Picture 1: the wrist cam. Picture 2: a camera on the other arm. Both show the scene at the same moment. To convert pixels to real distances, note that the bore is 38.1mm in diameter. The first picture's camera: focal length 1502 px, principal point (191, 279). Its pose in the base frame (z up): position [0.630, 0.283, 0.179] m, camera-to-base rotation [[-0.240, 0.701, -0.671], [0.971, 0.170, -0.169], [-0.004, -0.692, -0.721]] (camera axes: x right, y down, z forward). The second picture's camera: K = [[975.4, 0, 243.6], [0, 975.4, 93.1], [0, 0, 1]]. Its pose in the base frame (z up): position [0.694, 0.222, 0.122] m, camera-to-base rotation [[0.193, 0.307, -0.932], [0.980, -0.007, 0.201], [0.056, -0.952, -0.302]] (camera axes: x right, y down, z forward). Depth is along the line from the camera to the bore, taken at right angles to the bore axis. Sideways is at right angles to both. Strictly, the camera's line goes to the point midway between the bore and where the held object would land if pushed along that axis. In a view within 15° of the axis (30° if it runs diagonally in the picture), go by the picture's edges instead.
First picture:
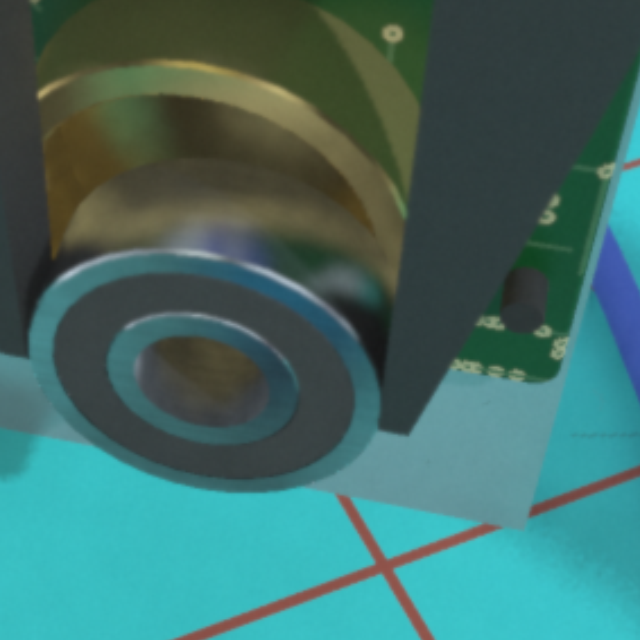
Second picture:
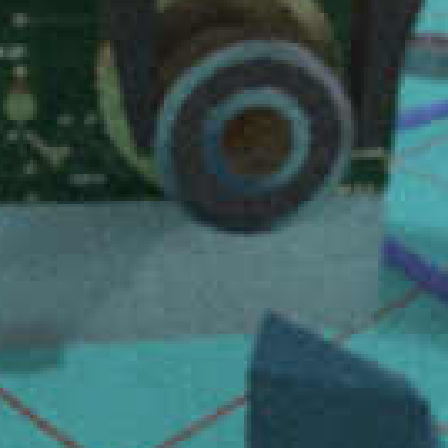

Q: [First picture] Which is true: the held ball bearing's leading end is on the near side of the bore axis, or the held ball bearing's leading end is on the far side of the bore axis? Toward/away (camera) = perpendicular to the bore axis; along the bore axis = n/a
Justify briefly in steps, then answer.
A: The first picture: leading end at (228, 289), bore at (195, 239)
The second picture: leading end at (240, 117), bore at (222, 86)
Let g be the gap along the axis, d the offset away from the first picture's camera, and s the offset to the right in the first picture
s ≈ 5.0 mm
In the first picture it looks 3.9 mm out along the axis: 0.72 g + 0.69 d - 0.01 s = 3.9
In the second picture it looks 0.0 mm across the axis (right is positive): -0.69 d + 0.72 s = 0.0
Solving: g = 0.5 mm, d = 5.2 mm
Final answer: far side

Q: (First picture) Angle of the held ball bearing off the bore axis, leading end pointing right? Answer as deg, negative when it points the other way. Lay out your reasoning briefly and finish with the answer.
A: Leading end at (228, 289)
10 mm back along its center line: (208, 357)
If it were straight, that would be at (206, 357)
The difference has a component of 1.9 px right
At about 9.63 px/mm, that's 1.9 / 9.63 = 0.2 mm
Its tail end leans asin(0.2 / 10) = 1° that way, so its leading end points left
Final answer: -1

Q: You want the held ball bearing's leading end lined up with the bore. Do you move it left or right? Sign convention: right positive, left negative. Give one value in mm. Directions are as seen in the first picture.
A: -5.0
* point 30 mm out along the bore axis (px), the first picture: (118, 461)
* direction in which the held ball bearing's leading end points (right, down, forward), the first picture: [0.22, -0.70, 0.68]
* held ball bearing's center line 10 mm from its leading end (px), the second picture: (252, 135)
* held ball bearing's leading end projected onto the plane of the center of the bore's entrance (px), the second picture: (240, 116)
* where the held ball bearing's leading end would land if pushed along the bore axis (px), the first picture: (229, 285)

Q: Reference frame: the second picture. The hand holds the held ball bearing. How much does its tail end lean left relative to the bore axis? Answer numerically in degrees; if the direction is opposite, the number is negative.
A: -1
